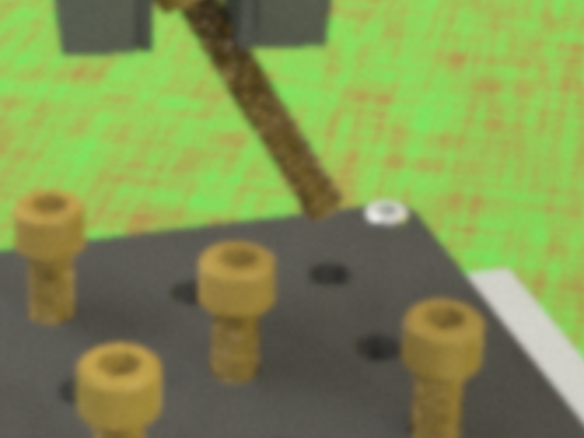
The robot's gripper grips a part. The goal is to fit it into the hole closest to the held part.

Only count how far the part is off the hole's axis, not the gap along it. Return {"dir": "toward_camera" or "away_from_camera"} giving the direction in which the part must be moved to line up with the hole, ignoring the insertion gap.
{"dir": "away_from_camera"}

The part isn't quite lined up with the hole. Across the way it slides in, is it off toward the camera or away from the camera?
toward

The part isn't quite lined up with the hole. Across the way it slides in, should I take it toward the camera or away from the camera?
away

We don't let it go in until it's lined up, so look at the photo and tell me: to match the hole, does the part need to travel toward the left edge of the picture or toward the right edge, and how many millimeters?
Toward the right edge, 1.0 mm

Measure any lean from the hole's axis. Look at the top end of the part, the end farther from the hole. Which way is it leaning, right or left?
Left

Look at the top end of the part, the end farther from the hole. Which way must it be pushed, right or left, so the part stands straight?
Right

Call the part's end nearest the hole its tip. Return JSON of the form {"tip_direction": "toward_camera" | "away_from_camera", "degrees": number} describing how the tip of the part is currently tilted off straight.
{"tip_direction": "toward_camera", "degrees": 5}

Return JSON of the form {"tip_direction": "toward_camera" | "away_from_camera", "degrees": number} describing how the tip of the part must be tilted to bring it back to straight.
{"tip_direction": "away_from_camera", "degrees": 5}
